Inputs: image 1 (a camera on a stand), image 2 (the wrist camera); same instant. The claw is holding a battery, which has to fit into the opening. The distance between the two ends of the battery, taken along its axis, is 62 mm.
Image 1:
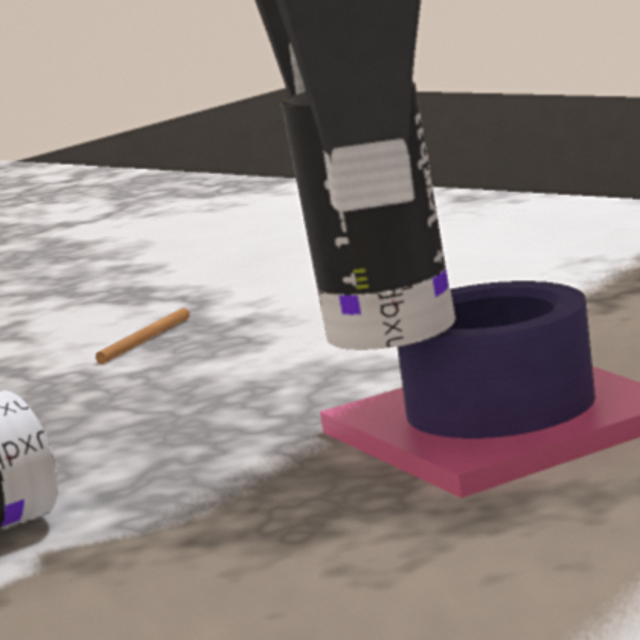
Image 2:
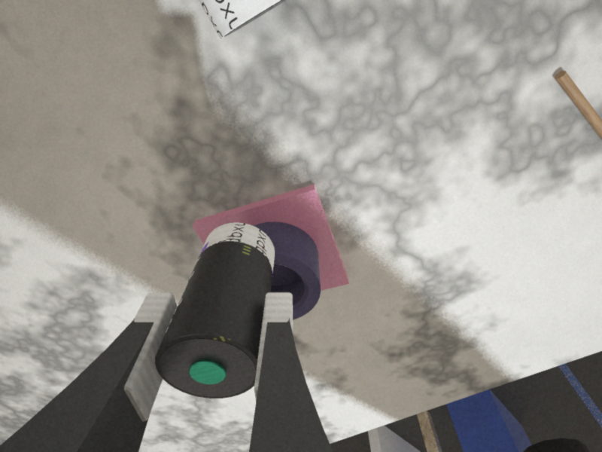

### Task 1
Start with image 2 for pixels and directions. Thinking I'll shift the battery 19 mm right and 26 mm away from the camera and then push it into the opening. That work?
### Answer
No. Swing the battery's rear end 2° away from the camera, pivoting on its tip. Then make that move, and guide it straight in.
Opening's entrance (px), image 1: (489, 307)
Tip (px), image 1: (391, 329)
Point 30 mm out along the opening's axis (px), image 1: (476, 196)
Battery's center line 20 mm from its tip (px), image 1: (377, 254)
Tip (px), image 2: (240, 251)
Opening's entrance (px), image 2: (272, 291)
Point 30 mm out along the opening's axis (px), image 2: (267, 340)
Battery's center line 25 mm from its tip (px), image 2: (230, 288)
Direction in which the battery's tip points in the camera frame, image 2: [0.00, -0.52, 0.85]
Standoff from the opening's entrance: 2 mm
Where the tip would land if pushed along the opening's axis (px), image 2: (240, 248)
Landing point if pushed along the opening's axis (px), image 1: (392, 338)

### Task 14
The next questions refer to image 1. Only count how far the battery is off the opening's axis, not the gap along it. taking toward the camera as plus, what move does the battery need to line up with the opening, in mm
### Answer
-19 mm

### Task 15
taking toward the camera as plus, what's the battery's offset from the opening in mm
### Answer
+19 mm
